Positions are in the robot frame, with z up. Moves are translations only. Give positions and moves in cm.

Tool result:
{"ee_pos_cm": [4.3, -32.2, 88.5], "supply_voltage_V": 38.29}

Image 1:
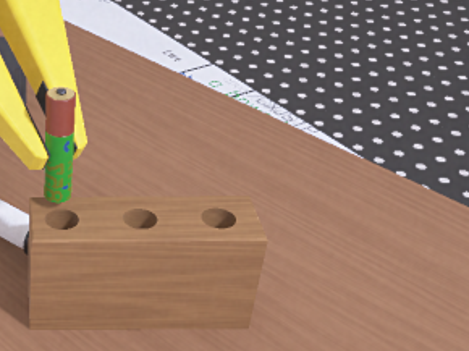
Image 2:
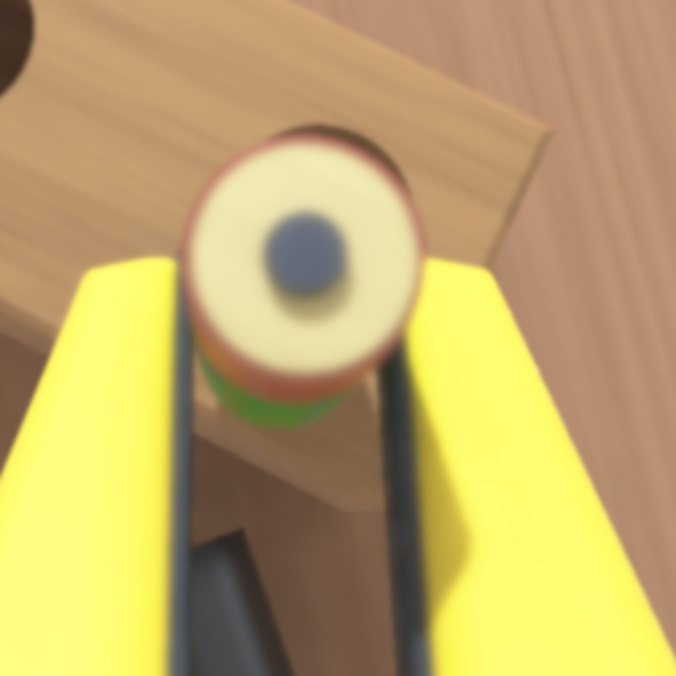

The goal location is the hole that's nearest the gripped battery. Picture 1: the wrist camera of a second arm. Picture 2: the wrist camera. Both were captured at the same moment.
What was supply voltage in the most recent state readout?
38.29 V
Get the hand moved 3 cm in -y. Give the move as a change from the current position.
[0.0, -3.0, 0.0]
